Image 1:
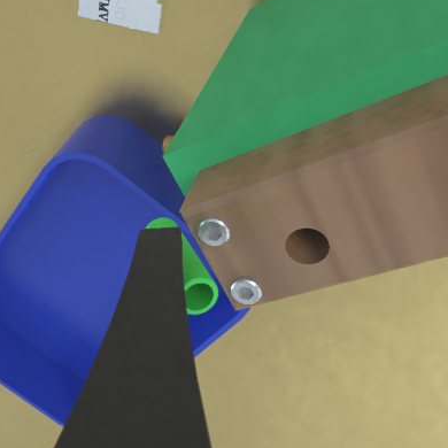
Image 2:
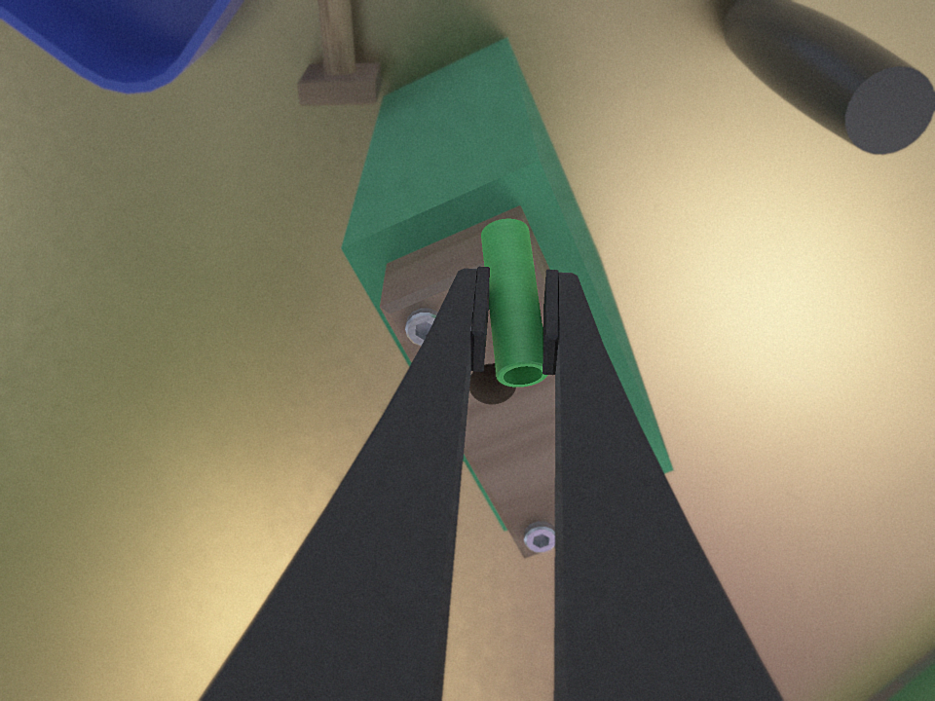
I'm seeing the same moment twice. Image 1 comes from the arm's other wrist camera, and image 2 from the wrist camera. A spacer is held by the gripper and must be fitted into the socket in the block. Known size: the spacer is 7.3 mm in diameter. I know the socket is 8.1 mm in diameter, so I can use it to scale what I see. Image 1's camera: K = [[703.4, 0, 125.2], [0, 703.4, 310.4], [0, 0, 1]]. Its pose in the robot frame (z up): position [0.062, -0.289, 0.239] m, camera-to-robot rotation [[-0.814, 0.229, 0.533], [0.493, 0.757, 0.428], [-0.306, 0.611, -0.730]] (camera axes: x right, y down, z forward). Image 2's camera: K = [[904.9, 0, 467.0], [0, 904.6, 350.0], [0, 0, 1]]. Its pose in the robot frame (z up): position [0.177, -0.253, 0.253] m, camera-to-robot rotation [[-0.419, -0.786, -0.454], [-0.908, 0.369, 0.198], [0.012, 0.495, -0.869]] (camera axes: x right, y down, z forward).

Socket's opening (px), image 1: (307, 246)
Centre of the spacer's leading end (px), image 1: (161, 234)
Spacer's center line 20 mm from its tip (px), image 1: (190, 284)
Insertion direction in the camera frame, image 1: [0.31, -0.61, 0.73]
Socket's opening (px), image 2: (492, 384)
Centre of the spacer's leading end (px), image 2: (505, 233)
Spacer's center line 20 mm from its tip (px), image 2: (519, 349)
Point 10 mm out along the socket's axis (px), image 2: (494, 417)
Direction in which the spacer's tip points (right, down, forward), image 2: [-0.08, -0.87, 0.49]
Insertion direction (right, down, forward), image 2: [-0.01, -0.49, 0.87]
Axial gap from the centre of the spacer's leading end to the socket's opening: 2.0 mm
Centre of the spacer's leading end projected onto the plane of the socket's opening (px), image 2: (504, 228)
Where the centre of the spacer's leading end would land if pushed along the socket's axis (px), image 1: (163, 229)
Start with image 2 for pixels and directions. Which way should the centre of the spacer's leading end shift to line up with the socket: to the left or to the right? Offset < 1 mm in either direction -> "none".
Left
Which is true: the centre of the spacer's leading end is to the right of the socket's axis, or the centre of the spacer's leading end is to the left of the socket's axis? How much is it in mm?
Right, 4.1 mm
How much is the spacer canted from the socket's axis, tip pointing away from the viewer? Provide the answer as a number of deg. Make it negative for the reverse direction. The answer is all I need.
-31
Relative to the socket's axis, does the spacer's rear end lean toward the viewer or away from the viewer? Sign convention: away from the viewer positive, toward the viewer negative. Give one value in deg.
31
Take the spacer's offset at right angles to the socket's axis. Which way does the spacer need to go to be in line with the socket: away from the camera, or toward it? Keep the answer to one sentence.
It needs to go away from the camera.
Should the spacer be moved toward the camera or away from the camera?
away from the camera
